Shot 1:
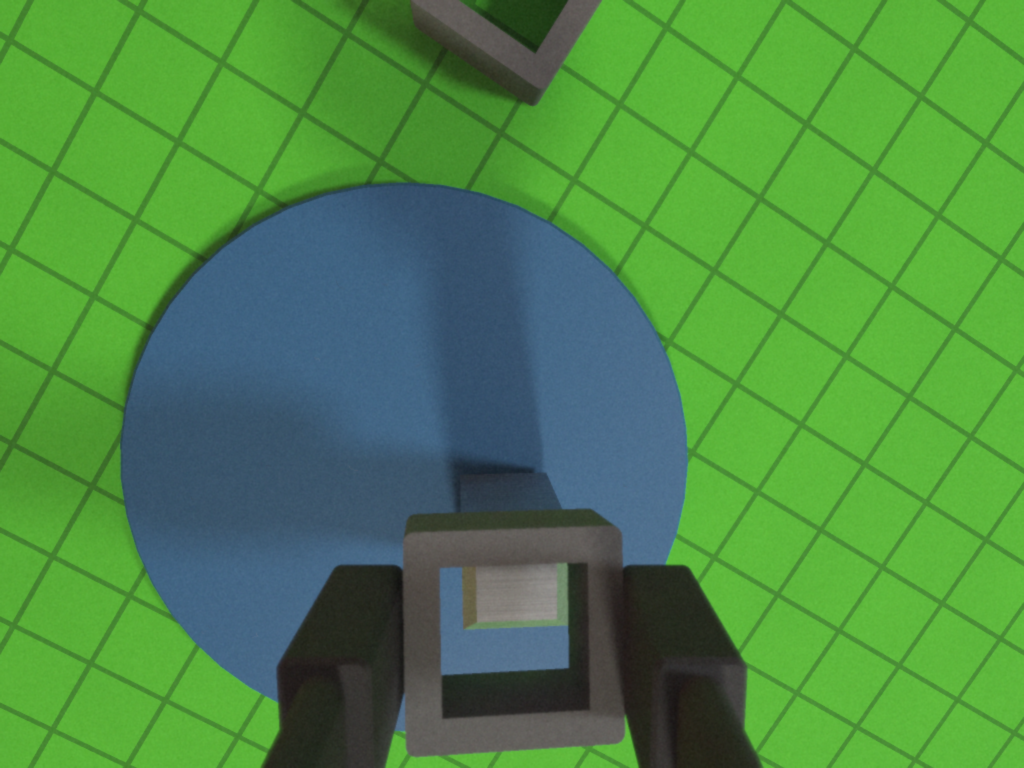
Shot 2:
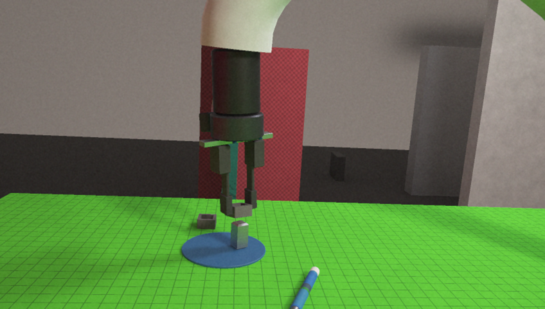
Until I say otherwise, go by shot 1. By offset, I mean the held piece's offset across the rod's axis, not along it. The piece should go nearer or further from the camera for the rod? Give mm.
Further, 0.8 mm.
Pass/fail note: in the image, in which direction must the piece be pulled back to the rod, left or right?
Right
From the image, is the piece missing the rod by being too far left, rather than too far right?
Yes
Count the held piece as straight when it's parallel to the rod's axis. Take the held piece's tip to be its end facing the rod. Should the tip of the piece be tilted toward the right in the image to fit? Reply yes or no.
yes
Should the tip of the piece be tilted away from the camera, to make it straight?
No
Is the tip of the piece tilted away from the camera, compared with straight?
Yes
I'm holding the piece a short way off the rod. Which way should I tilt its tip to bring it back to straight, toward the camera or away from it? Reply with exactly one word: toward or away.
toward
